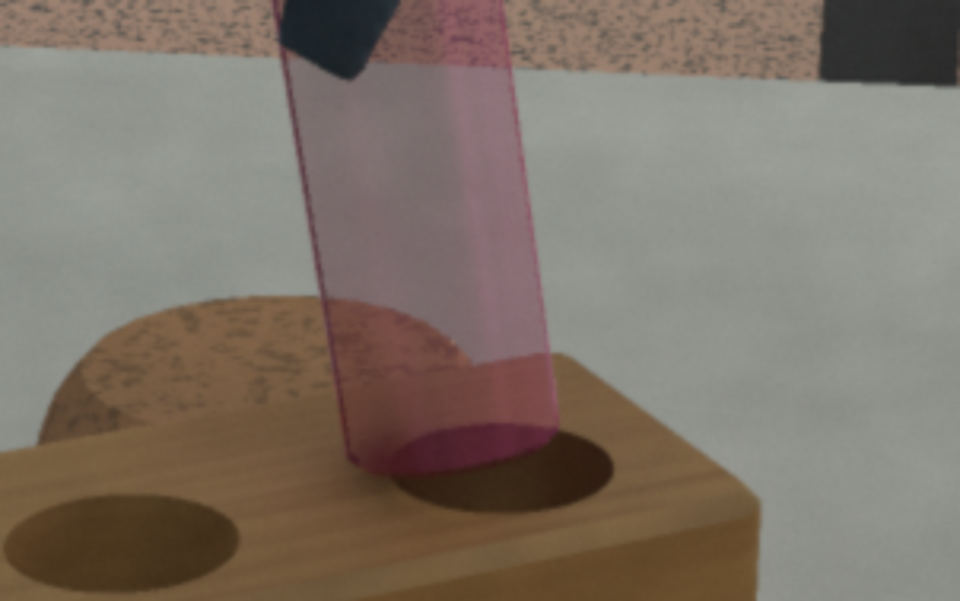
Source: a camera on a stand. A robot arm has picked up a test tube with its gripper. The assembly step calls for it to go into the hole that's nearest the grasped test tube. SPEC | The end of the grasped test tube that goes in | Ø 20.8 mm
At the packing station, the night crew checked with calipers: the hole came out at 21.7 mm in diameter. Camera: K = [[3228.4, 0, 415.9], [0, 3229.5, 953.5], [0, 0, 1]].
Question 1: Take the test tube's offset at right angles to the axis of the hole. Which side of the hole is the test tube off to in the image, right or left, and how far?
Left, 4.5 mm
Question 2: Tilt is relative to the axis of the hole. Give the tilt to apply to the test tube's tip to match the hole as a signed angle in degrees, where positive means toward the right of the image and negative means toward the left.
-8°
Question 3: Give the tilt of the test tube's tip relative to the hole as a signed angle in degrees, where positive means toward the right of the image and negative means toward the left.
+8°
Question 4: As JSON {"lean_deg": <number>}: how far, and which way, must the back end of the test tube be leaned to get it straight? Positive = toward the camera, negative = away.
{"lean_deg": 7}
